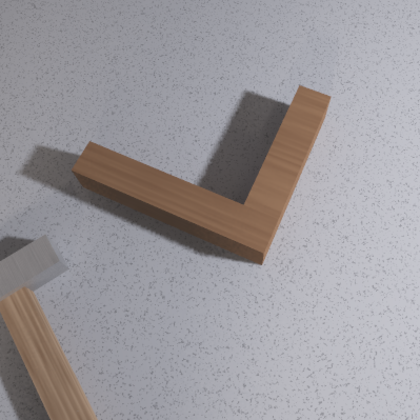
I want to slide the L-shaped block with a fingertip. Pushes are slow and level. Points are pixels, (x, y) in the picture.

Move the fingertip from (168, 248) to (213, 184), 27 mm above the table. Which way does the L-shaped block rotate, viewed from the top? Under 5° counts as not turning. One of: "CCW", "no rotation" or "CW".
no rotation
